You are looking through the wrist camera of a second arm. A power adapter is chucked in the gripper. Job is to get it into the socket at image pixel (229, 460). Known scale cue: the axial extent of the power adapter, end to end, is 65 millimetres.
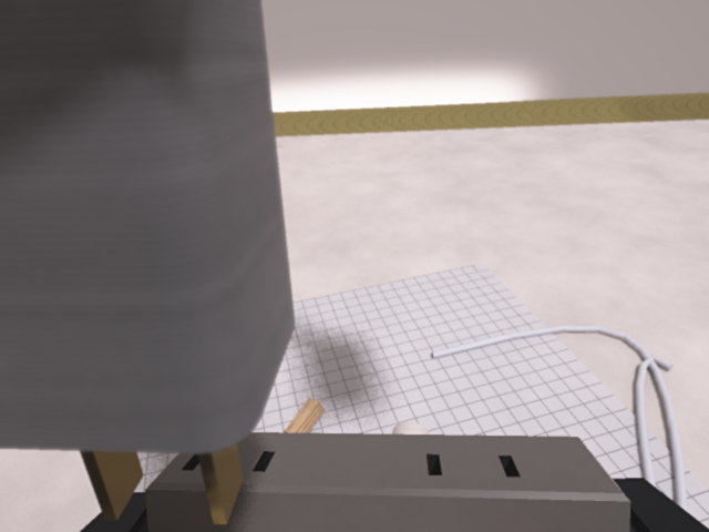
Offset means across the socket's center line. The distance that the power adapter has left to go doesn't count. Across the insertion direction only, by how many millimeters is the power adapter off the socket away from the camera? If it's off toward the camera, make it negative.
-27.5 mm
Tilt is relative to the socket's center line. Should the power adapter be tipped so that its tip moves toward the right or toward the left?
Its tip should move toward the left.
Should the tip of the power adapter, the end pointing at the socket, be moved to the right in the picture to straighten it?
No
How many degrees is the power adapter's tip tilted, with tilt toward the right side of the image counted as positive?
6°
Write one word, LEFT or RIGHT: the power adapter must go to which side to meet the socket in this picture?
RIGHT
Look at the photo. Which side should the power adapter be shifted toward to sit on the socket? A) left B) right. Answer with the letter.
B
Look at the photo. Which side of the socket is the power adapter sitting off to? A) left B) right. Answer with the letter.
A
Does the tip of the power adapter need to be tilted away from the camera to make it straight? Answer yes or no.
no
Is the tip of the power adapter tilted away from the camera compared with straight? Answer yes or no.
yes
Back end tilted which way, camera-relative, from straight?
Toward the camera.
